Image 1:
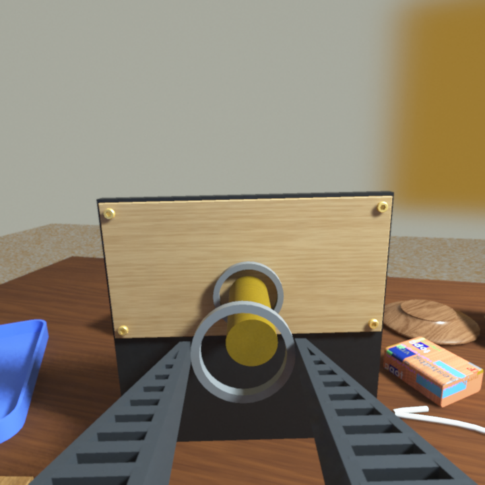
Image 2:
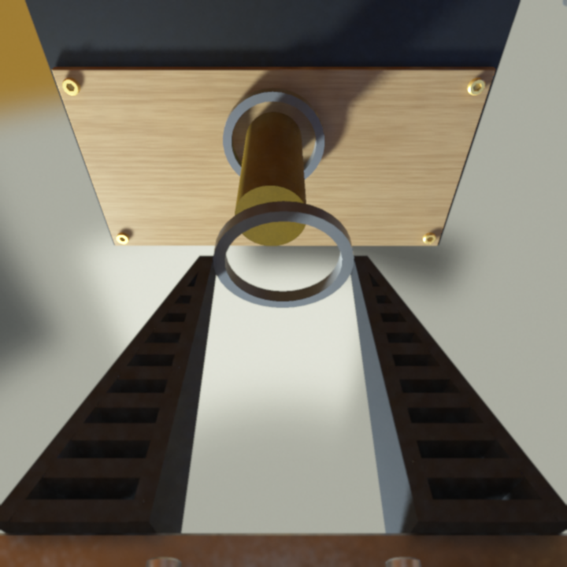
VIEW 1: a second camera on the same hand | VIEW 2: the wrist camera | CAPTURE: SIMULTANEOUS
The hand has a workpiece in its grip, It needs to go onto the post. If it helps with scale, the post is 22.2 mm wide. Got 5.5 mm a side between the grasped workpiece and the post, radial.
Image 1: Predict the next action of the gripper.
Swing the workpiece's tail end 6° away from the camera, pivoting on its leading end. Move the workpiece 5 mm away from the camera. Then guide it straight on.

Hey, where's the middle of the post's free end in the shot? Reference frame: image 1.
(251,343)

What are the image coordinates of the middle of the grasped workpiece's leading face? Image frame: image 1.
(243,349)

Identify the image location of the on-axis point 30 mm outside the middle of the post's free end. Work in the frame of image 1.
(255,388)

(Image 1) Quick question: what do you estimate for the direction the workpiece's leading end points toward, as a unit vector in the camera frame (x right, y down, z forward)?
[0.00, -0.15, 0.99]

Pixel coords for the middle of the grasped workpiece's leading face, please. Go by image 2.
(283,254)

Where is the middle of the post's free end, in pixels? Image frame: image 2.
(271,217)

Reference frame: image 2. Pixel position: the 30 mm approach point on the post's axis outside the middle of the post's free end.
(268,286)

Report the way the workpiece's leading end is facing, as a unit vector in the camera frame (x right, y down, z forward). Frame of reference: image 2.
[-0.01, -0.76, 0.65]

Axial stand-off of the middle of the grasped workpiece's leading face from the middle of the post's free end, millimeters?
12 mm

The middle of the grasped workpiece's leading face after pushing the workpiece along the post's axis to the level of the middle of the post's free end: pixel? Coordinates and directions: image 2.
(283,229)

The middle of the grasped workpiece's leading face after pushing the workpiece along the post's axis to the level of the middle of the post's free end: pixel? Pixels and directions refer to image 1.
(242,334)
